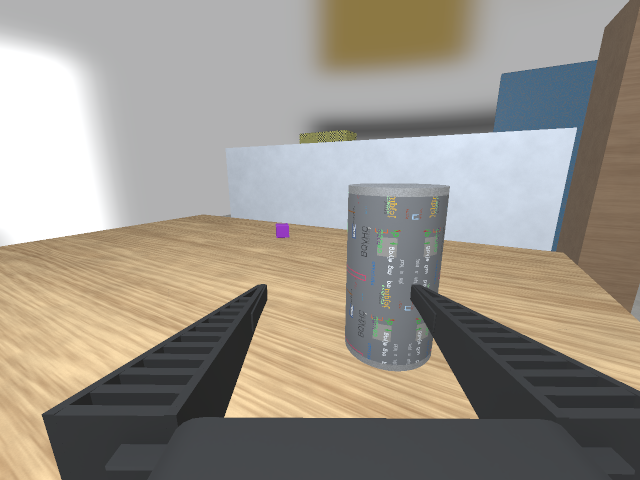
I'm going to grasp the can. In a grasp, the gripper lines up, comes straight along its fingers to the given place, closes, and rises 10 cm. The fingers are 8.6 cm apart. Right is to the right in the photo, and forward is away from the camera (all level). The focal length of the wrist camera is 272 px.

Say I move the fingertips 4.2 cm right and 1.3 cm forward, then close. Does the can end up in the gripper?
No
